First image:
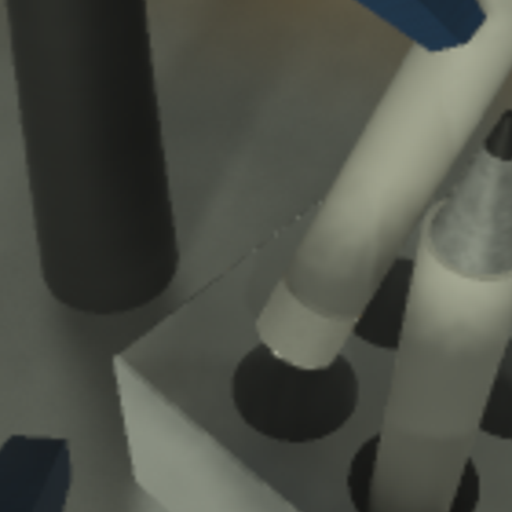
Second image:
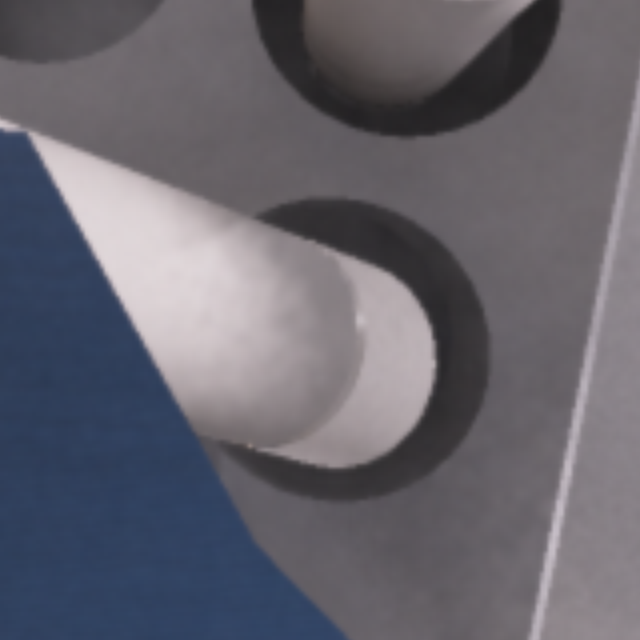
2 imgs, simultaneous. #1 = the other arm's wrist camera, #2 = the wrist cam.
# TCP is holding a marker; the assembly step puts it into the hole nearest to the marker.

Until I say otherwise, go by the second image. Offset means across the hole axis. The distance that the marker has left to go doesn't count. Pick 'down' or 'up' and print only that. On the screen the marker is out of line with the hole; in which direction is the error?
down
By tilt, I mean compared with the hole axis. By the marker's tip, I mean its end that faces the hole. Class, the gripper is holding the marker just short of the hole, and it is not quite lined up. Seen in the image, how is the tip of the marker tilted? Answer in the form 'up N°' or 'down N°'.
down 11°
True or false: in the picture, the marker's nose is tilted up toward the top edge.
False
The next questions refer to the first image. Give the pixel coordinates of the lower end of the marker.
(292, 345)
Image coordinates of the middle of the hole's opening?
(295, 387)
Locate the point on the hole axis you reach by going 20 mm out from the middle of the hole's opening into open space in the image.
(300, 302)
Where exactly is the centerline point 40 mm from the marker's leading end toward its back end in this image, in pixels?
(435, 100)
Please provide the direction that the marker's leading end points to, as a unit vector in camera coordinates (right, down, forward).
[-0.45, 0.73, 0.51]
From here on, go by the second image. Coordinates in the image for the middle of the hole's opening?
(332, 348)
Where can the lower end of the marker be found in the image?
(346, 365)
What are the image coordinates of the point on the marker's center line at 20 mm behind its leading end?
(161, 305)
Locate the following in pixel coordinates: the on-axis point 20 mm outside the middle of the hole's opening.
(341, 361)
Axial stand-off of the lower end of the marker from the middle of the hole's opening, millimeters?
10.7 mm
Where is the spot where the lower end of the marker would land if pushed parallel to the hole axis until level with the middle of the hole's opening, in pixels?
(340, 358)
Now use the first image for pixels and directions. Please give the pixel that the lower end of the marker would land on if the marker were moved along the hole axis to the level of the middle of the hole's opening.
(289, 388)
